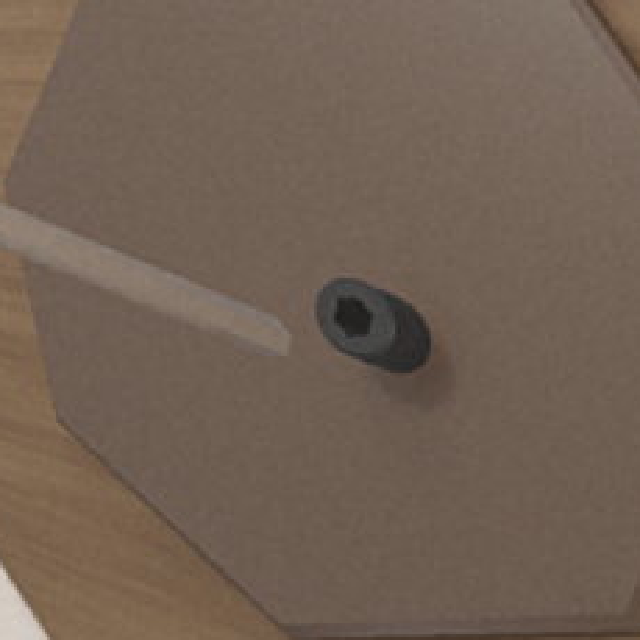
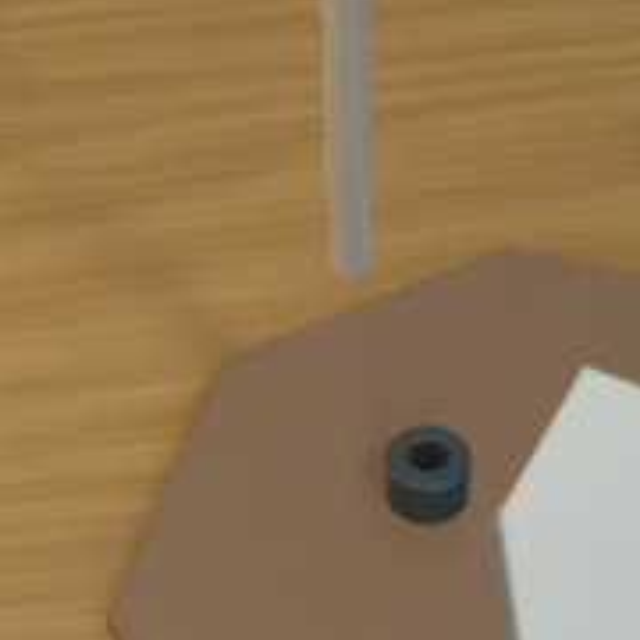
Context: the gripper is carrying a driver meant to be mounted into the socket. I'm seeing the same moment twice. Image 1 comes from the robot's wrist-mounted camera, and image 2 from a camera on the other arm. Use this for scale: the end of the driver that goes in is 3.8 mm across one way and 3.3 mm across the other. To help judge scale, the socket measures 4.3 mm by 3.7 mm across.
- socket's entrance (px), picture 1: (351, 316)
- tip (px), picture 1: (274, 337)
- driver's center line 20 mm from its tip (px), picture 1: (117, 273)
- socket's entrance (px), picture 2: (428, 455)
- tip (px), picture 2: (349, 264)
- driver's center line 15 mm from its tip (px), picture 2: (347, 145)
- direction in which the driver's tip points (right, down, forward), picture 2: [0.03, 0.65, 0.76]
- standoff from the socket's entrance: 20.2 mm
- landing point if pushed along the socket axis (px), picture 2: (351, 408)
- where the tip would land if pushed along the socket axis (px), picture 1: (424, 399)
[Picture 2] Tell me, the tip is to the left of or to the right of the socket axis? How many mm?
left, 7.4 mm
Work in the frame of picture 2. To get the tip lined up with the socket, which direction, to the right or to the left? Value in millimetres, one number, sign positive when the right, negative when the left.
+7.4
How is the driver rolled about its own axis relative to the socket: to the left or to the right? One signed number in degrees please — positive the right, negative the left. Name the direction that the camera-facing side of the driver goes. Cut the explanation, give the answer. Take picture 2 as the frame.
0
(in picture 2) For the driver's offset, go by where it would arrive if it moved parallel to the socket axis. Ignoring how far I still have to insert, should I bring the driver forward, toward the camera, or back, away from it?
I should bring it forward.
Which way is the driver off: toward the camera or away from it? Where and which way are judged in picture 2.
Away from the camera, 5.8 mm.
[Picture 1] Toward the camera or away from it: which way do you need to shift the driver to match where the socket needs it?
Away
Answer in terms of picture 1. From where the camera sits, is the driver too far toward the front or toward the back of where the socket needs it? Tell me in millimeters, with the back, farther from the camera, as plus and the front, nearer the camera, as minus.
-7.8 mm
